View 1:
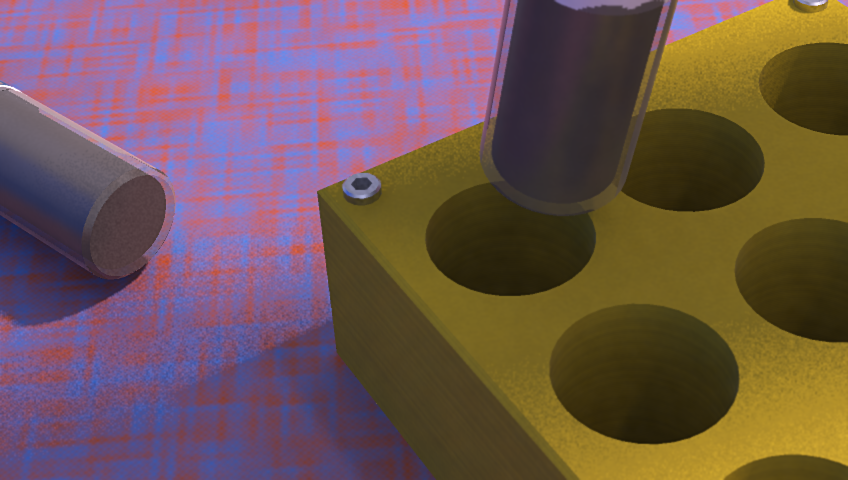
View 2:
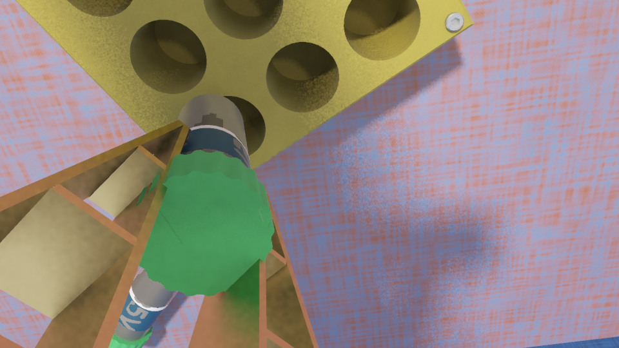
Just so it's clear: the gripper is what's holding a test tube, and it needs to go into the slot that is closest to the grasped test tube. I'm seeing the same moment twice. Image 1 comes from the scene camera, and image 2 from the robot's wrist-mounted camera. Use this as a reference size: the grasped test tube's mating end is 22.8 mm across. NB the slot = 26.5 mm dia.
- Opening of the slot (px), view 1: x=510, y=235
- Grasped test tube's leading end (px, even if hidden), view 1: x=552, y=163
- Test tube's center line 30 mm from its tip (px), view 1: x=586, y=16
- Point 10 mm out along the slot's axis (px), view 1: x=510, y=187
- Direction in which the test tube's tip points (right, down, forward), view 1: [-0.09, 0.64, 0.77]
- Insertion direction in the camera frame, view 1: [0.04, 0.74, 0.67]
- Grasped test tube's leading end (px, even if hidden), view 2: x=211, y=124
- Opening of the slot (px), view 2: x=230, y=128
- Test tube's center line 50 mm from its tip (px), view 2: x=207, y=177
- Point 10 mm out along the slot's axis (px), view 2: x=227, y=140
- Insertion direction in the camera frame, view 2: [-0.04, -0.50, 0.87]
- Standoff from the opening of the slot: 0.010 m
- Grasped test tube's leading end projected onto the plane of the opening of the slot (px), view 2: x=214, y=113
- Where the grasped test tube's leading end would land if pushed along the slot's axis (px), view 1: x=551, y=213
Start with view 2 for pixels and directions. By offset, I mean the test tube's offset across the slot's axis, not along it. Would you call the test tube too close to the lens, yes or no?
Yes
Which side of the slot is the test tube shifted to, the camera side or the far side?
The camera side, 4 mm.
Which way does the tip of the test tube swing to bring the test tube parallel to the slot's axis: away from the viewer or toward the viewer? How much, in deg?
Toward, 10°
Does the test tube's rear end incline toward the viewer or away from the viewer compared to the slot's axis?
Toward
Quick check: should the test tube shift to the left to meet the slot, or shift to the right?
It should shift to the right.
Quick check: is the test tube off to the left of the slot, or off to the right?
It's off to the left.
